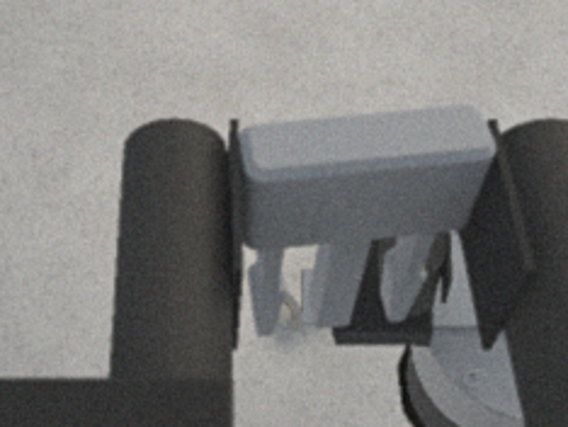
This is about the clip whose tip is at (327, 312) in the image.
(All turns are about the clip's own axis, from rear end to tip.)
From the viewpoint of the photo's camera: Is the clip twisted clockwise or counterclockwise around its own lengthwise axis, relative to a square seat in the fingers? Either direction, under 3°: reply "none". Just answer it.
counterclockwise
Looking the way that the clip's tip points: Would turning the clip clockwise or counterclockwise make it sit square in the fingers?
clockwise
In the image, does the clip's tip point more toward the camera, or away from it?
away
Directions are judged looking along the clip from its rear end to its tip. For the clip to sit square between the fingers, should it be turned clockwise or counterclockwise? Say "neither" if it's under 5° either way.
clockwise
